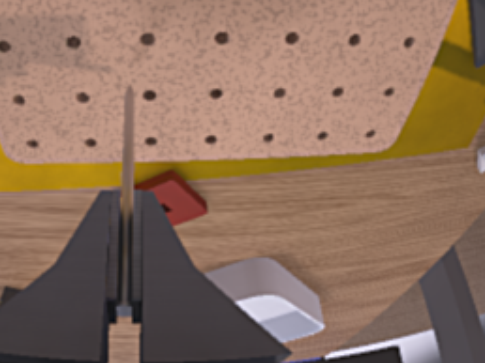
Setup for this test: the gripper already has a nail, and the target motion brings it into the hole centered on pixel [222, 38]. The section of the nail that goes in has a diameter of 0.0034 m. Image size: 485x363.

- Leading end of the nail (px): [130, 84]
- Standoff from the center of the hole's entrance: 7 mm
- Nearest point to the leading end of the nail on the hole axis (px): [225, 50]
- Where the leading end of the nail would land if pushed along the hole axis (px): [130, 72]
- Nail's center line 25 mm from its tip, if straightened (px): [128, 138]
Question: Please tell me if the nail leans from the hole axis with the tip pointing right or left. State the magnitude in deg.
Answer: 0°
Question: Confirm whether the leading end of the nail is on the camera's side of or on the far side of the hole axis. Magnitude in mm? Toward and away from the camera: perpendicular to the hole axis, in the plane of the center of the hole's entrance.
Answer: 10 mm to the far side
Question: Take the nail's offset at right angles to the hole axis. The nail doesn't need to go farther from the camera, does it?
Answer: No, it doesn't.
